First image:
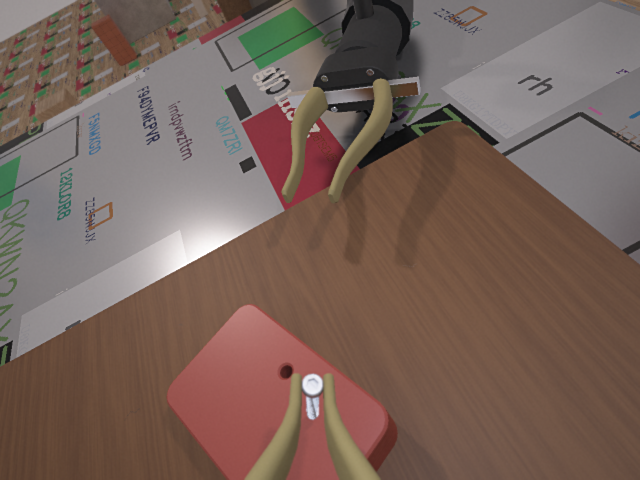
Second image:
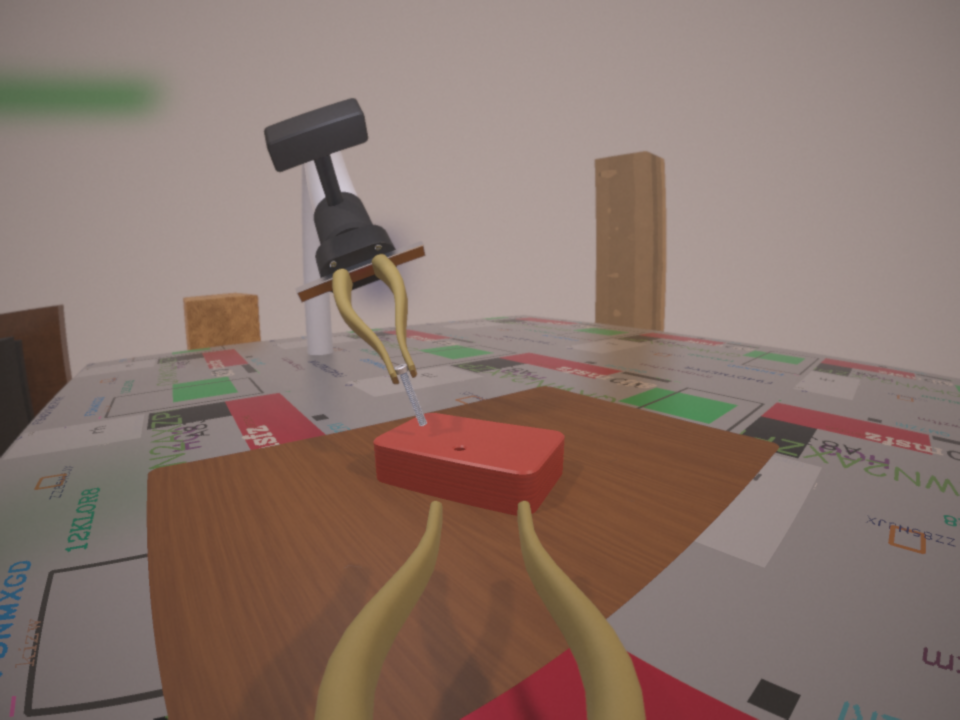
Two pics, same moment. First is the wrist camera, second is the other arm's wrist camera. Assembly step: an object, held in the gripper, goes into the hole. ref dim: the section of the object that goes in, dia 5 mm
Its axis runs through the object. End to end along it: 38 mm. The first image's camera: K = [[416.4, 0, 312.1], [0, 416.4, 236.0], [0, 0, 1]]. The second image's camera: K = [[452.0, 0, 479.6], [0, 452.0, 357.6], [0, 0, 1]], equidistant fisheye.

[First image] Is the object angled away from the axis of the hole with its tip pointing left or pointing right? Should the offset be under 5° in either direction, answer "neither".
left

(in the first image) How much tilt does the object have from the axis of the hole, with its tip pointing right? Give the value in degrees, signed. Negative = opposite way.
-18

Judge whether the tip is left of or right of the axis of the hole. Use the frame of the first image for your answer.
right

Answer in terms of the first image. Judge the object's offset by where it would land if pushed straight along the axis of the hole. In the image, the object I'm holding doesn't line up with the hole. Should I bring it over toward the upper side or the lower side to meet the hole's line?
upper

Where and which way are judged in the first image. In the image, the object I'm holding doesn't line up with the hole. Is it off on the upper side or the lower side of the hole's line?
lower
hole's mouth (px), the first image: x=285, y=371
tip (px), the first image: x=312, y=413
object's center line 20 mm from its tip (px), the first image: x=312, y=399
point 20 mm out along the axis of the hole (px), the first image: x=269, y=356
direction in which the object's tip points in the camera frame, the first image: [0.00, 0.61, 0.79]
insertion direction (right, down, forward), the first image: [0.32, 0.58, 0.75]
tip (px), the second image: x=423, y=424
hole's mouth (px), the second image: x=459, y=447
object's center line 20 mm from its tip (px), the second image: x=411, y=394
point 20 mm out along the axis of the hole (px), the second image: x=458, y=414
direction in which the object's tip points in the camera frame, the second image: [0.31, 0.91, 0.27]
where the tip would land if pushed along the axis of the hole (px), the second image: x=424, y=436
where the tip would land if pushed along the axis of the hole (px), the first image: x=318, y=418

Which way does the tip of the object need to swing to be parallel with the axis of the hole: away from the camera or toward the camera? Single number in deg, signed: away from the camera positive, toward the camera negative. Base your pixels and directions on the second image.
-4
